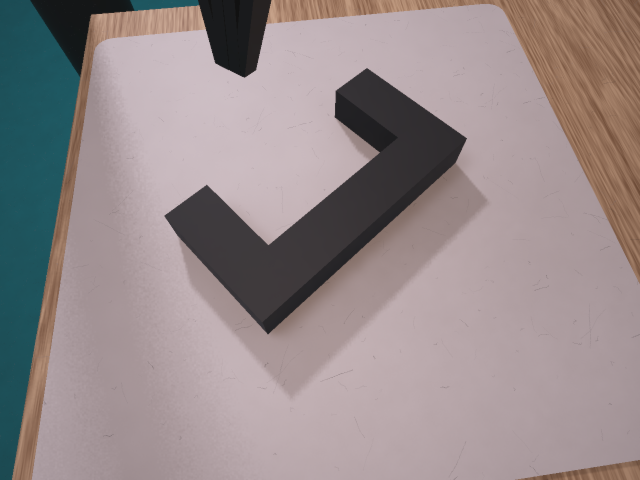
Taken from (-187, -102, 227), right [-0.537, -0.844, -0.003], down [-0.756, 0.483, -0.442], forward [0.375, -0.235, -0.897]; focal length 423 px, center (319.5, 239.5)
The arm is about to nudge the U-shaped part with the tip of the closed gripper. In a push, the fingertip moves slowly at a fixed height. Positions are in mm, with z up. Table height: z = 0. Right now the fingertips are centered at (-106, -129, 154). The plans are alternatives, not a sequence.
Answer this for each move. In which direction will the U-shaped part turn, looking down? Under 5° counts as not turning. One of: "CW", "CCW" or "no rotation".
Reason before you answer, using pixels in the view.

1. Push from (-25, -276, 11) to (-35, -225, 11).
Center of mass: (334, 197)
Path: (406, 81) to (354, 121)
Looking along the push, its line passes 33 mm right of the center of mass.
Pushing on the right turns it counterclockwise.
Answer: CCW

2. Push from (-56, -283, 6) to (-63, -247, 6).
Center of mass: (334, 197)
Path: (441, 110) to (405, 140)
Looking along the push, its line passes 2 mm right of the center of mass.
That leaves almost no lever to turn it.
Answer: no rotation

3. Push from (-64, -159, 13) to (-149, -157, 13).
Center of mass: (334, 197)
Path: (291, 196) to (372, 315)
Looking along the push, its line passes 22 mm right of the center of mass.
Pushing on the right turns it counterclockwise.
Answer: CCW

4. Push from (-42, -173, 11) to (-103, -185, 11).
Center of mass: (334, 197)
Path: (291, 162) to (364, 225)
Looking along the push, its line passes 1 mm right of the center of mass.
That leaves almost no lever to turn it.
Answer: no rotation

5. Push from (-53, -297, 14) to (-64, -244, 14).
Center of mass: (334, 197)
Path: (457, 91) to (405, 135)
Looking along the push, its line passes 1 mm right of the center of mass.
That leaves almost no lever to turn it.
Answer: no rotation
